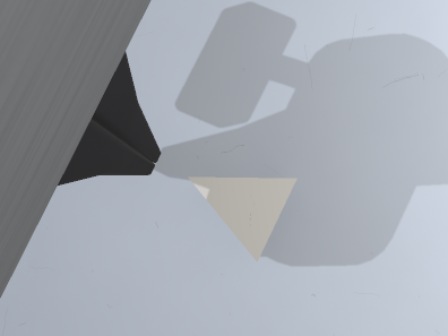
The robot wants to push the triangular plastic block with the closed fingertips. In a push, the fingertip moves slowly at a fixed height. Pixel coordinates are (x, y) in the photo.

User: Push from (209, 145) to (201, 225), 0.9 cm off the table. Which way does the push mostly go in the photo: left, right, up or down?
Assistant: down

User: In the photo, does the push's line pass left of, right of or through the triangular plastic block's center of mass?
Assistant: Left of it

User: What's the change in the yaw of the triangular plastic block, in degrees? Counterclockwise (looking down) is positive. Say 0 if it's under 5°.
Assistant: 53
